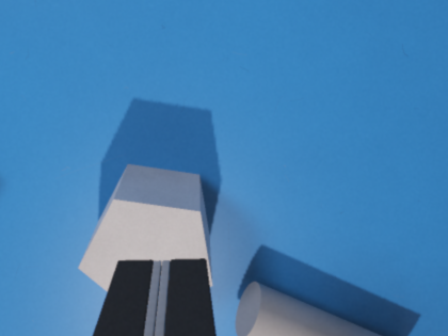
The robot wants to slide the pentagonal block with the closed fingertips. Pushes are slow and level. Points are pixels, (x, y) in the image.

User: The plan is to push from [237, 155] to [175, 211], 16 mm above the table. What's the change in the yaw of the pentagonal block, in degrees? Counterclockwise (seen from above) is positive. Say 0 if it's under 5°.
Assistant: 0
